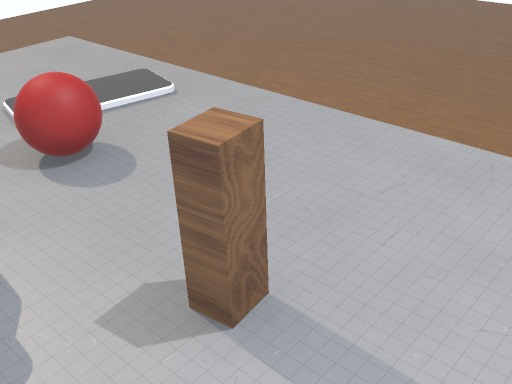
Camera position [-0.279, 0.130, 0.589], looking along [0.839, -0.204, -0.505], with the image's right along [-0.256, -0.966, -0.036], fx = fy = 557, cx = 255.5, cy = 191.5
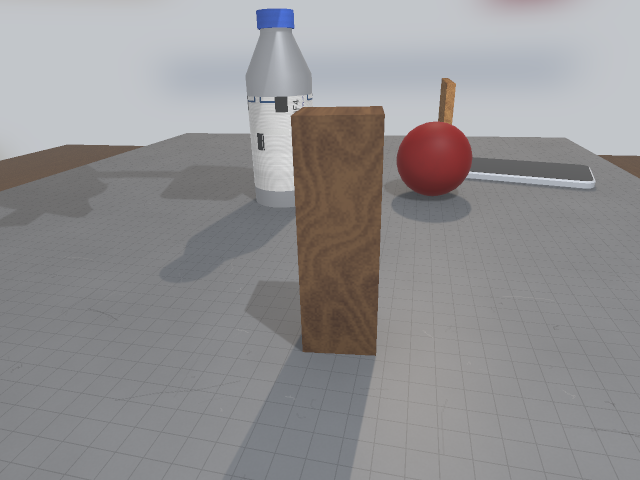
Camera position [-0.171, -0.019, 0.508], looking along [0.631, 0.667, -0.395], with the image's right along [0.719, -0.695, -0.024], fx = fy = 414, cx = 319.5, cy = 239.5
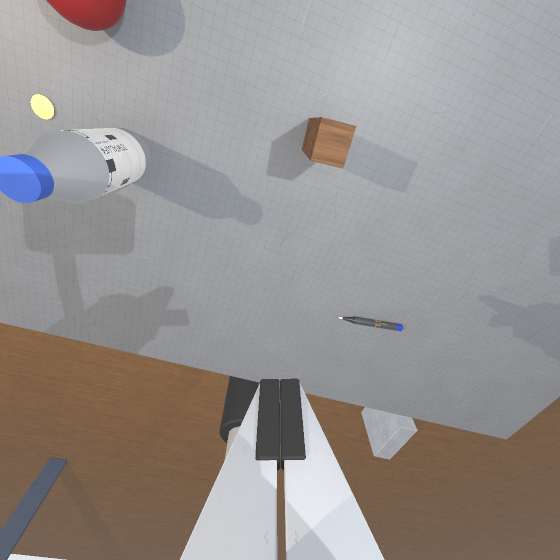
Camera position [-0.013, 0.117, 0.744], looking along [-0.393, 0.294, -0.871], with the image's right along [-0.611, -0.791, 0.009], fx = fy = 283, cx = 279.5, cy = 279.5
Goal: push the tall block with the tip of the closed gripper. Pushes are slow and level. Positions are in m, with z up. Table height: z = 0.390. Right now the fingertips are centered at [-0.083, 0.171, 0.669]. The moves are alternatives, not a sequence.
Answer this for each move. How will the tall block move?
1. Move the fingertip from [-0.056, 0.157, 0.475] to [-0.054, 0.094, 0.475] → It starts to tip over.
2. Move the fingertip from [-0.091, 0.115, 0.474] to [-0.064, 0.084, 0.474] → It starts to tip over.
